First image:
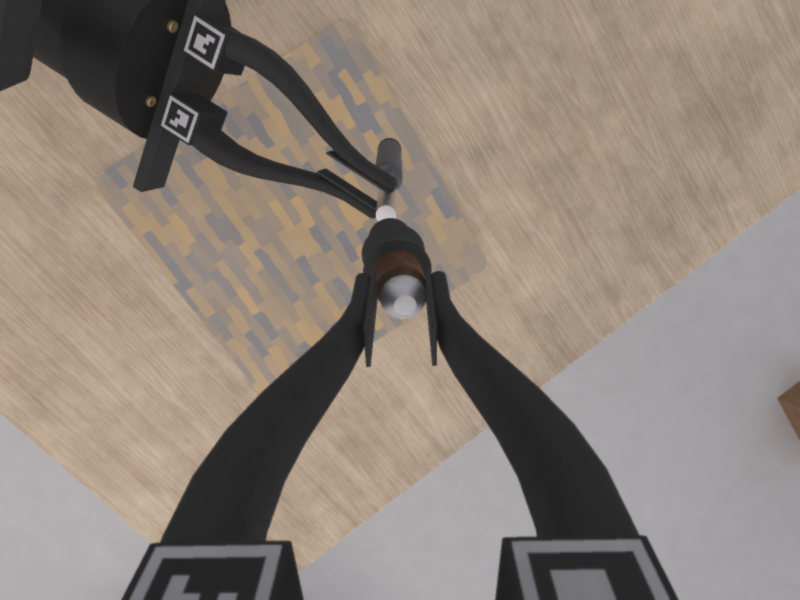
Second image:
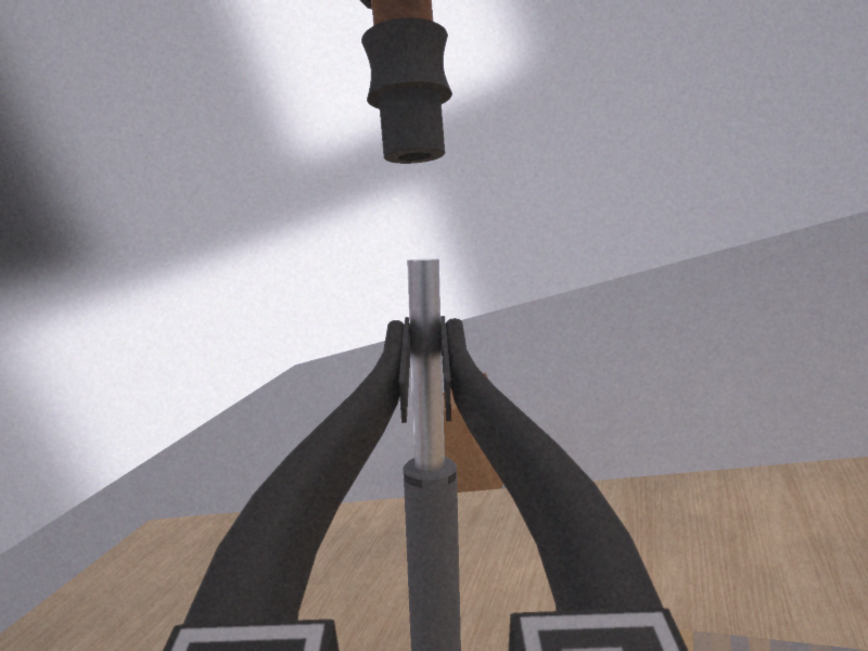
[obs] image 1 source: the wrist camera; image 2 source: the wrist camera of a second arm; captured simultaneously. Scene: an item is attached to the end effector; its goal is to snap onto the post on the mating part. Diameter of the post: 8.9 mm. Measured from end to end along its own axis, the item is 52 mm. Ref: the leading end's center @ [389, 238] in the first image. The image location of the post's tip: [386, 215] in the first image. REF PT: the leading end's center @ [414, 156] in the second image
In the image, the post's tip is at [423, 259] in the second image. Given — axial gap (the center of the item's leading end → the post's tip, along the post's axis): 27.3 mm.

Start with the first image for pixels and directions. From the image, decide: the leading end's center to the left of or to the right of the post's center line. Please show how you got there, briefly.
Leading end at [389, 238], post at [386, 215]
Gap along the axis ≈ 27.3 mm
Pushed straight on, it lands at [390, 214]
Its miss has a component of 4.5 px right
Scale that way ≈ 2.3 px/mm
Offset = 4.5 / 2.3 = 2.0 mm
=> Right
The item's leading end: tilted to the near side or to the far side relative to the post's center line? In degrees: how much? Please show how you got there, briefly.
Leading end at [389, 238]
50 mm back along its center line: [404, 302]
If it were straight, that would be at [387, 303]
The difference has a component of 1.4 px to the near side
At about 2.99 px/mm, that's 1.4 / 2.99 = 0.5 mm
Its tail end leans asin(0.5 / 50) = 1° that way, so its leading end points to the far side
=> 1 degree to the far side
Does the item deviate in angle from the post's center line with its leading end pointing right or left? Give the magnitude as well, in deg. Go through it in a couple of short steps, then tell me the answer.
Leading end at [389, 238]
50 mm back along its center line: [404, 302]
If it were straight, that would be at [387, 303]
The difference has a component of 16.5 px right
At about 3.44 px/mm, that's 16.5 / 3.44 = 4.8 mm
Its tail end leans asin(4.8 / 50) = 6° that way, so its leading end points left
=> 6 degrees left
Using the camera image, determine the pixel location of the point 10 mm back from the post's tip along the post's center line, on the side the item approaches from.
[385, 223]
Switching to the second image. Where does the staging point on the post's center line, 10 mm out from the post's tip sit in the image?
[421, 222]
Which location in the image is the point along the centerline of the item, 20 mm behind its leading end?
[408, 78]
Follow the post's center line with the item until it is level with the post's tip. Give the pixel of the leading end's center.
[418, 259]
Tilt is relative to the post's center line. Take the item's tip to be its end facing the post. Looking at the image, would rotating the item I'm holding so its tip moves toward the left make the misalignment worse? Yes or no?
No
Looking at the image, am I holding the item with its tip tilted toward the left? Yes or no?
No
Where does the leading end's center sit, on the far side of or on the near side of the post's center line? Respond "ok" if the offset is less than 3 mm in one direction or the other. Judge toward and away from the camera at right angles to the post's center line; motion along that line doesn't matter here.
ok
